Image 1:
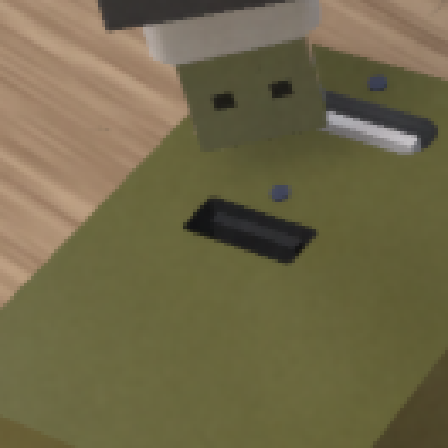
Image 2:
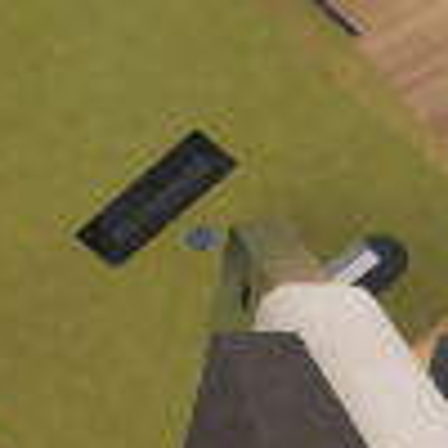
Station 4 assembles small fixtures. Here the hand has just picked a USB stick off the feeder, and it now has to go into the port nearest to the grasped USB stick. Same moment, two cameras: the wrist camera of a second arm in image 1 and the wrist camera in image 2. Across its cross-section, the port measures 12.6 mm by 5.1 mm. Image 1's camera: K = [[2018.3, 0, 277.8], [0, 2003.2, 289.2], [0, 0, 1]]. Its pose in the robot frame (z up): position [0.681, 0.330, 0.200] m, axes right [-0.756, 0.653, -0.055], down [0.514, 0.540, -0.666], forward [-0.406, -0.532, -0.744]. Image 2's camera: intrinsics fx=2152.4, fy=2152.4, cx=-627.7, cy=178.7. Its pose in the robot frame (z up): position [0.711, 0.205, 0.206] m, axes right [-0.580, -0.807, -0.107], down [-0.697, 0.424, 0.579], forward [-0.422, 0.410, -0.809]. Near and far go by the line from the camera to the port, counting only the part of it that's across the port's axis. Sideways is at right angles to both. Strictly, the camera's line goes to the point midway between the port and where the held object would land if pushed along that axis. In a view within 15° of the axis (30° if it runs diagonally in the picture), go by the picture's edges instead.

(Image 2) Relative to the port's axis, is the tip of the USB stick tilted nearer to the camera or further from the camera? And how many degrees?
further, 3°
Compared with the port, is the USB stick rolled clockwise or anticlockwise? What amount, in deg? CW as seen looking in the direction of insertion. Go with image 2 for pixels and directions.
anticlockwise, 38°
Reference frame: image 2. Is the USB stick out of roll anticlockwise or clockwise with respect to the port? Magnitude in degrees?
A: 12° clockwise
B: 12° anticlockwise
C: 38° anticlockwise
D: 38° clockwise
C
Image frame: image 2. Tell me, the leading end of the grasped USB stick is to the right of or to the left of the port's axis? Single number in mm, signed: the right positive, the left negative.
2.3
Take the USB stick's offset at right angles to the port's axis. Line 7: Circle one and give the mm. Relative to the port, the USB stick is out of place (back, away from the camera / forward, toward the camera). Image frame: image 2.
Back, away from the camera, 5.5 mm
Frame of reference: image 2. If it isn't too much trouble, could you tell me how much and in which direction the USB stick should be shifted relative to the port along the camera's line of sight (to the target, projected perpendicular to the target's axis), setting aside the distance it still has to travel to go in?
5.5 mm toward the camera
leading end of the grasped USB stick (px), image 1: (263, 125)
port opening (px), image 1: (249, 229)
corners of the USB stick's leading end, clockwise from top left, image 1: (199, 123), (324, 97), (329, 128), (202, 155)
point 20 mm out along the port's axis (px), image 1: (209, 62)
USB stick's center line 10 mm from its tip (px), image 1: (240, 43)
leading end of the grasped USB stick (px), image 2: (245, 289)
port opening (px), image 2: (155, 200)
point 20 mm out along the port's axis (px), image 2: (238, 343)
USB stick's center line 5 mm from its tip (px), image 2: (265, 323)
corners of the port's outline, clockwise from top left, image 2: (72, 235), (196, 127), (240, 164), (116, 270)
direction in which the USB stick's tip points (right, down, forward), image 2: [0.05, -0.46, 0.89]
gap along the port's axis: 7.9 mm
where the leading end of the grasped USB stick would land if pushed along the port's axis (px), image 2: (212, 235)
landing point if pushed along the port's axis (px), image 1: (277, 189)
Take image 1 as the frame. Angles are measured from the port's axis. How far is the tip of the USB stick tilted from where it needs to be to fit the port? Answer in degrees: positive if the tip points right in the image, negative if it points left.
+2°
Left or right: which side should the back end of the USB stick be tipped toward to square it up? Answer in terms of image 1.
Right
